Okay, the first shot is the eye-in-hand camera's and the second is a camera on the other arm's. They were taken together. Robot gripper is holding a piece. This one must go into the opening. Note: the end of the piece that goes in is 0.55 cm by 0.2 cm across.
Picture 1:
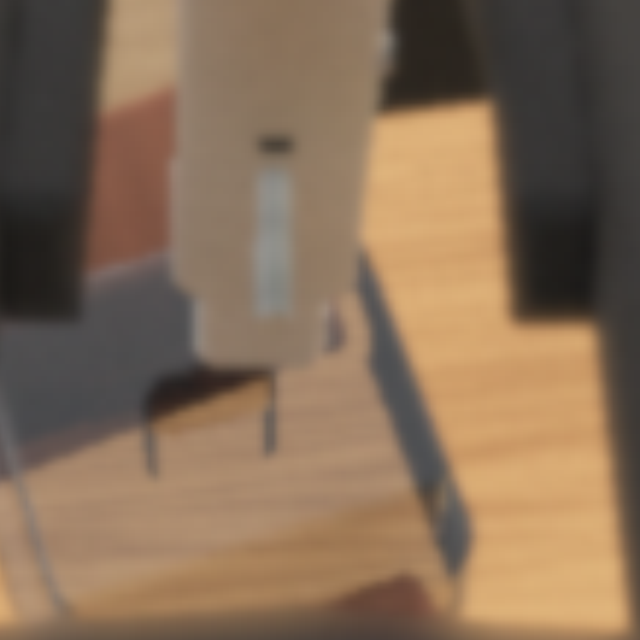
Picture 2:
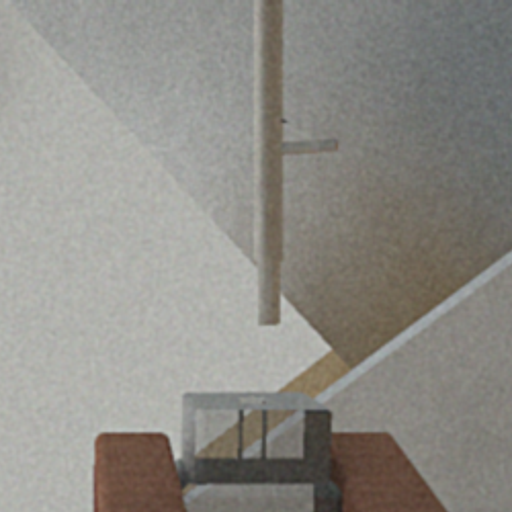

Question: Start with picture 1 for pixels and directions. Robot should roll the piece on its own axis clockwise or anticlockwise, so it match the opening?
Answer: anticlockwise
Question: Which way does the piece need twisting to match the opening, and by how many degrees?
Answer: Counterclockwise, 19°
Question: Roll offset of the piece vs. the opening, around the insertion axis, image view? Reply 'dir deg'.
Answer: cw 19
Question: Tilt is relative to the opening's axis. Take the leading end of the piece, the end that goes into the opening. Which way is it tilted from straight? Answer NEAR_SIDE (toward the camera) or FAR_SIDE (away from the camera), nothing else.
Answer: NEAR_SIDE
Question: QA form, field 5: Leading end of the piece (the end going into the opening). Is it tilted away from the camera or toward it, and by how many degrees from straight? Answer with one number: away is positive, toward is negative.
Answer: -2°
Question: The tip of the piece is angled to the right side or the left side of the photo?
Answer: It is angled to the left side.
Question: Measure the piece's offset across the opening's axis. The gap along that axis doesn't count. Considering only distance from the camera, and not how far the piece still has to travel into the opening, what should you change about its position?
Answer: Move it farther from the camera
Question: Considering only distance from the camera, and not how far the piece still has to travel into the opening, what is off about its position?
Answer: It is too close to the camera
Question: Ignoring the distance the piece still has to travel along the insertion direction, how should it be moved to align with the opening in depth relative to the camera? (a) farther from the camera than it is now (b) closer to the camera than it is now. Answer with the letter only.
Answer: a
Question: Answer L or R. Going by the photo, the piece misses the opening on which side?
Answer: R
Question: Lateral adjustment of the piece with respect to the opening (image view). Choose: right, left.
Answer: Left
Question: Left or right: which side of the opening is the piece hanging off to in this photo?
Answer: right
